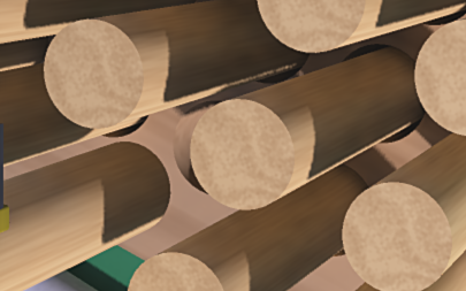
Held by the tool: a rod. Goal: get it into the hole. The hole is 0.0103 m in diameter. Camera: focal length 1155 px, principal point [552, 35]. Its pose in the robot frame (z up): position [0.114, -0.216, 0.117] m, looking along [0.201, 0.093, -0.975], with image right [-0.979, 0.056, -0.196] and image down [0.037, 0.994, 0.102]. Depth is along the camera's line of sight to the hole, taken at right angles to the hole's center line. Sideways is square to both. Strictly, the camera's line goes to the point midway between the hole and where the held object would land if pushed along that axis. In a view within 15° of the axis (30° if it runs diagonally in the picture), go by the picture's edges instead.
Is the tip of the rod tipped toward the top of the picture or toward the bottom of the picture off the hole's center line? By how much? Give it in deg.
0°
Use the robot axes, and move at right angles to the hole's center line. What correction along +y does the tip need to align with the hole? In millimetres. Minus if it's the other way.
-0.4
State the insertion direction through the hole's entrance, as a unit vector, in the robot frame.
[0.00, 0.00, -1.00]
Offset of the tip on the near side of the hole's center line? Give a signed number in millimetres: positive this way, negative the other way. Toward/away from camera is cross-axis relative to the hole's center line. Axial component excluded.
-0.7
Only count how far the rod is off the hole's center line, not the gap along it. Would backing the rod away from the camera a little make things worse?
Yes
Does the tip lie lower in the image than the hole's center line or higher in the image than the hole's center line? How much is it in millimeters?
0.1 mm lower
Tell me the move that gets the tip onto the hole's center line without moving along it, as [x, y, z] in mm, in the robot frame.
[-0.6, -0.4, 0.0]
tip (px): [128, 187]
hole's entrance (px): [217, 148]
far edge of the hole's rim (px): [177, 165]
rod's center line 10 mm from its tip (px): [61, 214]
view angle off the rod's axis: 34°
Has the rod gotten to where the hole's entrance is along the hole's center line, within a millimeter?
no
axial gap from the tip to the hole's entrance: 16.1 mm
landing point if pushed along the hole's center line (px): [212, 152]
